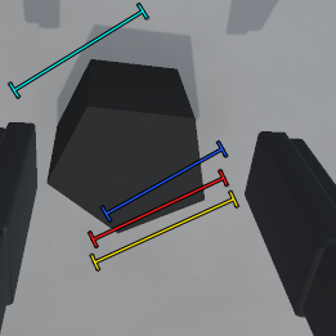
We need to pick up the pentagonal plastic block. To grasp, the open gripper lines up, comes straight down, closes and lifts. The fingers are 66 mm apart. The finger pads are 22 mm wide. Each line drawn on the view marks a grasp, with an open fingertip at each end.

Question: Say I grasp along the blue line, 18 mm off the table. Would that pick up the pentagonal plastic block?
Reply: Yes
